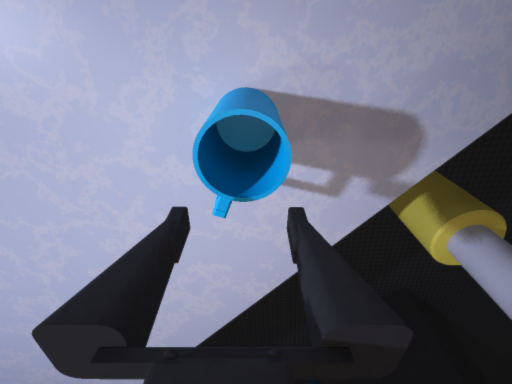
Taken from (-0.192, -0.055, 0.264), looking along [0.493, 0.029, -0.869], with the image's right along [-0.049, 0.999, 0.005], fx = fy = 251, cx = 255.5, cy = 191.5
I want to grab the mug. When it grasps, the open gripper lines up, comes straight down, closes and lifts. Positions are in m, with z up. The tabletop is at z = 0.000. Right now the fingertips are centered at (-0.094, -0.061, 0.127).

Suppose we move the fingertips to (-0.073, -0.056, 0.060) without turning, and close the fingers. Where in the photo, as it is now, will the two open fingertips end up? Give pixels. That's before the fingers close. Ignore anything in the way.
(212, 194) and (281, 195)

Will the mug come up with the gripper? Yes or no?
Yes
